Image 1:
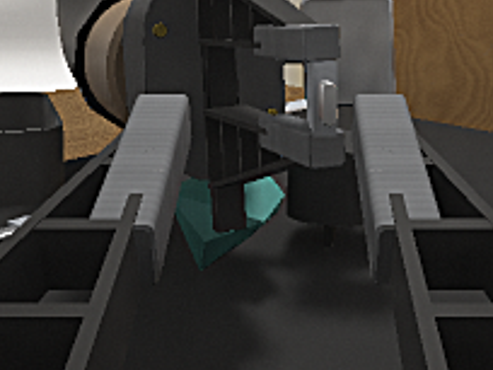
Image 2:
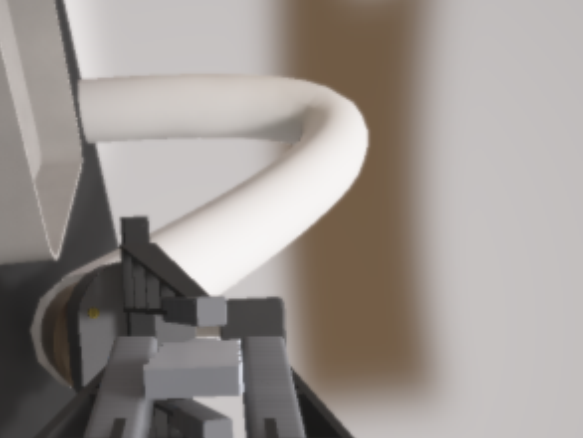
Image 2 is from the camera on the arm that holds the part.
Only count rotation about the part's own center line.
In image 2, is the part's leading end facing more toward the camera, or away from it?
away
